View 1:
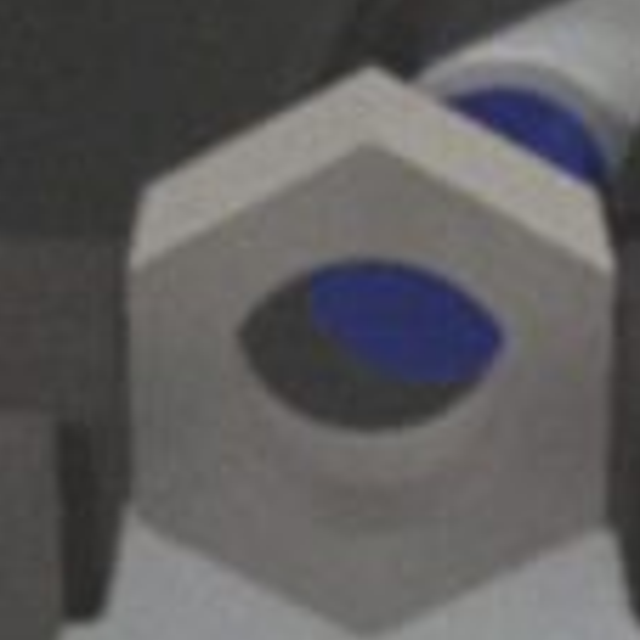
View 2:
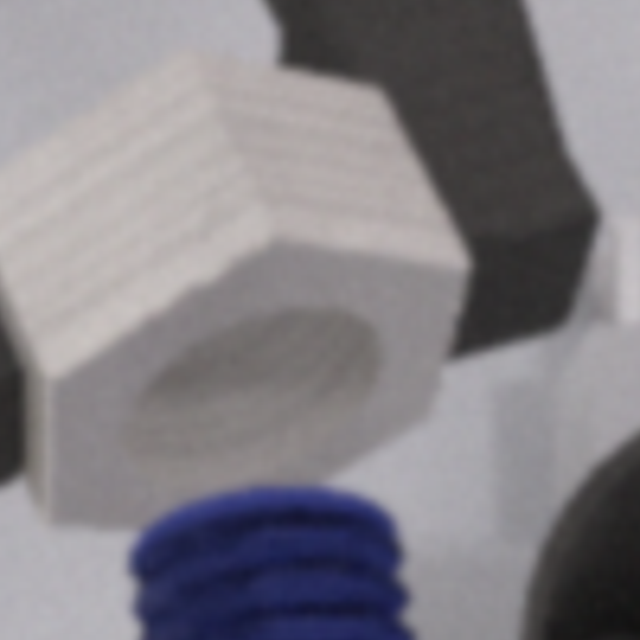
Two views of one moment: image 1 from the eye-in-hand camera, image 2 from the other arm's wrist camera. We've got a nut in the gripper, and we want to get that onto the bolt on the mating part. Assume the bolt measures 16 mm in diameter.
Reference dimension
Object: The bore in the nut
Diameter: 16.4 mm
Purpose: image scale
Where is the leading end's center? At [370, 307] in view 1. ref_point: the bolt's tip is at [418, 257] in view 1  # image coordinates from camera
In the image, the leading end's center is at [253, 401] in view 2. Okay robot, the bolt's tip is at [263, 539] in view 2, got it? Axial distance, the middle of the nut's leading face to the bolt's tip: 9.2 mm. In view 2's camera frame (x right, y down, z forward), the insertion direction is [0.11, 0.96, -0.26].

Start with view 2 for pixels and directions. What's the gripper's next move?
Tilt the nut's rear end 16° right and 7° toward the camera, pivoting on its leading end. Move the nut 0.14 cm toward the camera. Then guide it straight on.
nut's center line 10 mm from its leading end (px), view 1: [369, 373]
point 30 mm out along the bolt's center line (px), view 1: [279, 363]
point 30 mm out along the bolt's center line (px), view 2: [208, 76]
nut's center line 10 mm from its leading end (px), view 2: [191, 270]
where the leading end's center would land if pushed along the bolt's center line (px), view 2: [271, 547]
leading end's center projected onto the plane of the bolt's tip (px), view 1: [407, 277]

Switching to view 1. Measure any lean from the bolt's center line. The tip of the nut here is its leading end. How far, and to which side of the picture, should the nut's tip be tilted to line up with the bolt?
14° to the right

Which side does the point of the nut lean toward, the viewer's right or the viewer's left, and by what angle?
The viewer's left, 14°
